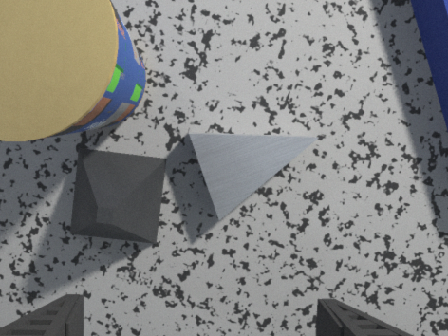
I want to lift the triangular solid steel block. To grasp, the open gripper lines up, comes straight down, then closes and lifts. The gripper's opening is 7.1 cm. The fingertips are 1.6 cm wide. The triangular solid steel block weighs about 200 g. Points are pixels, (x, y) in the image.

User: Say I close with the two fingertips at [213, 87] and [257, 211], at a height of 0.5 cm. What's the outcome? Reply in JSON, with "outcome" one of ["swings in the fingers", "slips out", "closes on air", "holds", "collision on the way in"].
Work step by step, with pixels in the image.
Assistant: Way in: clear.
The fingers overlap it by 1.3 cm from their tips.
Width at the pads: 3.7 cm
Once gripped, the pads press on it about 20° from head-on.
Weight: about 200 g
Center of mass: [240, 162], 0.1 cm horizontally from the middle of where it's gripped
The pads can hold that.
Answer: {"outcome": "holds"}
